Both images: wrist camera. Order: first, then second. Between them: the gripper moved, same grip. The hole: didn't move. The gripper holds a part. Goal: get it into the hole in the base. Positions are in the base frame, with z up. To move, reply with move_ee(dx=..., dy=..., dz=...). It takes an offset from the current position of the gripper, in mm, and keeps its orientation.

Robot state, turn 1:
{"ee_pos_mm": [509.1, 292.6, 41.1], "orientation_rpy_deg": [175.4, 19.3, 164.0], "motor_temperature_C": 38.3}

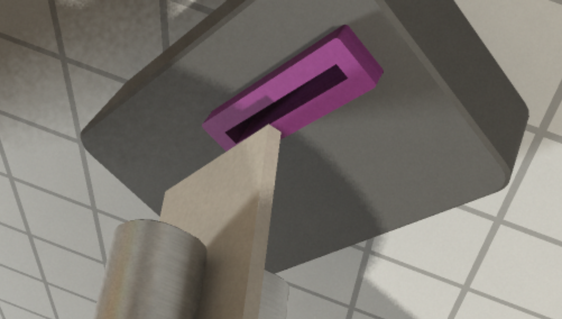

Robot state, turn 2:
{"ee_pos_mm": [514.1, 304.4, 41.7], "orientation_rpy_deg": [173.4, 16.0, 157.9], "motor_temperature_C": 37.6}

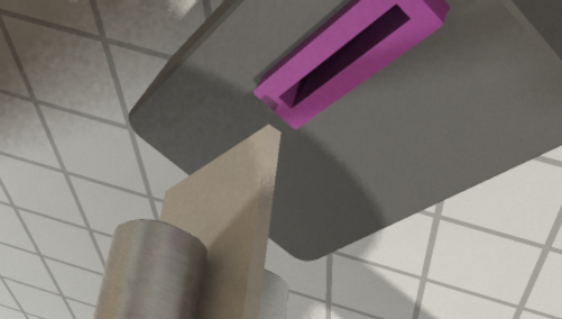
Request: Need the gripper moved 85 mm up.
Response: move_ee(dx=0.0, dy=0.0, dz=85.0)

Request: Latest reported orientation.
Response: [173.4, 16.0, 157.9]

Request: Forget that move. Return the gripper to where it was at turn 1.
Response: move_ee(dx=-5.0, dy=-11.8, dz=-0.6)
